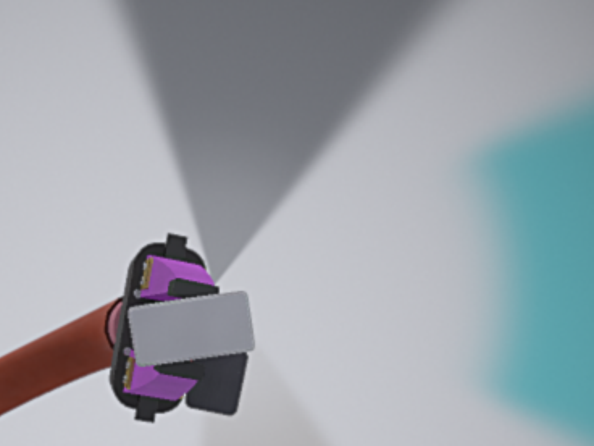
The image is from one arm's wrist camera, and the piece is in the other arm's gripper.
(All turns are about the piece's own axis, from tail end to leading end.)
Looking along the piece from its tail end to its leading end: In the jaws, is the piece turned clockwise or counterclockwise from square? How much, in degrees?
19 degrees clockwise
